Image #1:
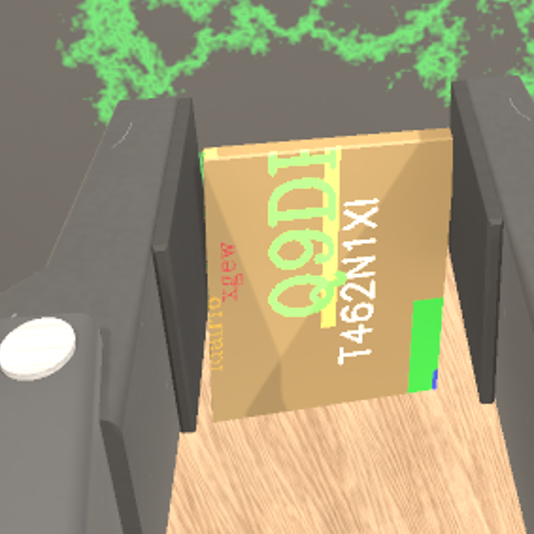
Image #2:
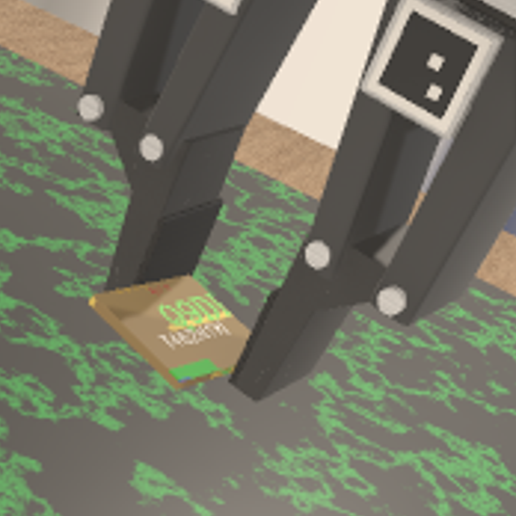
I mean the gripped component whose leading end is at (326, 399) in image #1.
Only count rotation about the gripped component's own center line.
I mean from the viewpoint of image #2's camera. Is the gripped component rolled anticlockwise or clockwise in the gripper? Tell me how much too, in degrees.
clockwise, 7 degrees
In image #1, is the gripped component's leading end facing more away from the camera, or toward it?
away
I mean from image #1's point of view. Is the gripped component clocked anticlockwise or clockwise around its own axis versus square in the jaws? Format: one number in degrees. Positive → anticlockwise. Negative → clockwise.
7
